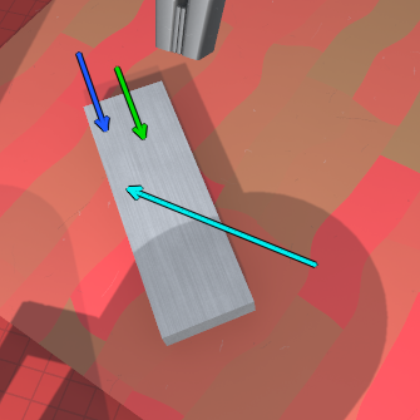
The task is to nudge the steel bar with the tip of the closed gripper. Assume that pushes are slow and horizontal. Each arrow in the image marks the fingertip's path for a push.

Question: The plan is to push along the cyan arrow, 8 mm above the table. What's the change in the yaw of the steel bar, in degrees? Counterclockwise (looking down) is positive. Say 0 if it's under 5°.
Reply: -18
